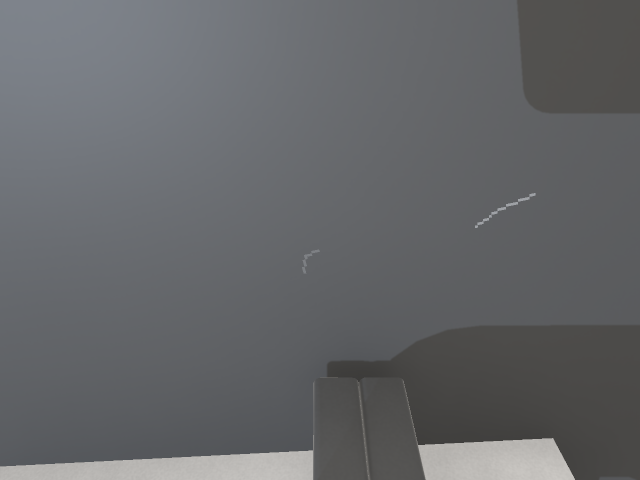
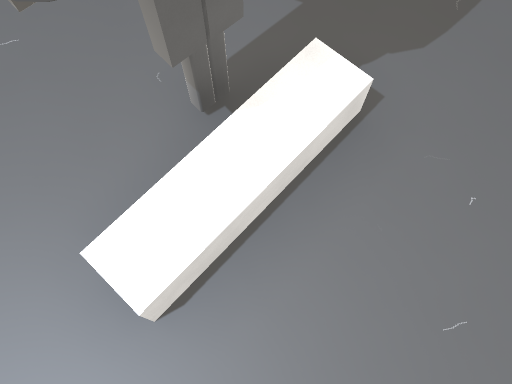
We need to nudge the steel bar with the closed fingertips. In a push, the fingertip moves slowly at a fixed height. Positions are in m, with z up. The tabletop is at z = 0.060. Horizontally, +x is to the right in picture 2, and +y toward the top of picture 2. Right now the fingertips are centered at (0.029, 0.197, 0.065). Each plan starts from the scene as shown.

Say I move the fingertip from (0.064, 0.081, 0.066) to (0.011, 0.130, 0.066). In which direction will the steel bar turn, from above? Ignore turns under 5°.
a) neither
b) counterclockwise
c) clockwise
c

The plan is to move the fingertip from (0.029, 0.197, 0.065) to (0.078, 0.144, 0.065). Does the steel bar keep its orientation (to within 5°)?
No

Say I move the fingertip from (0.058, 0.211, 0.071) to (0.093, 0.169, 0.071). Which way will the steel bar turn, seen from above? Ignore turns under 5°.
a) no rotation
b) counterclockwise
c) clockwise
c

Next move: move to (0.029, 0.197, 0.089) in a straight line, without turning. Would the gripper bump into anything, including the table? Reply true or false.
false

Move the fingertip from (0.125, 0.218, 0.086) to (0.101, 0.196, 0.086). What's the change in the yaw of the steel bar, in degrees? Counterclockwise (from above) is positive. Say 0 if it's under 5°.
0

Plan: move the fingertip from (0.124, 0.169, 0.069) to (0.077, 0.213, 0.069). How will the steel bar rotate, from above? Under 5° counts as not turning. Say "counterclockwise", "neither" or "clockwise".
counterclockwise

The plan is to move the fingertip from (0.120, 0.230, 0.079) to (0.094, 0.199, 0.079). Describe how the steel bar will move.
It slides along with almost no turn.

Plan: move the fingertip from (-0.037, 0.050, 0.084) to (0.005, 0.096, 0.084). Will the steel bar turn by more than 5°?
No

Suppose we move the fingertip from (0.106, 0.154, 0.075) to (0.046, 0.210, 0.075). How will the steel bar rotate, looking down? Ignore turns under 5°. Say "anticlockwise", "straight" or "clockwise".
anticlockwise

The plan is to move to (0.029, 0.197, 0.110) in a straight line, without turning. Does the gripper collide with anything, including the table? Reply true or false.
false
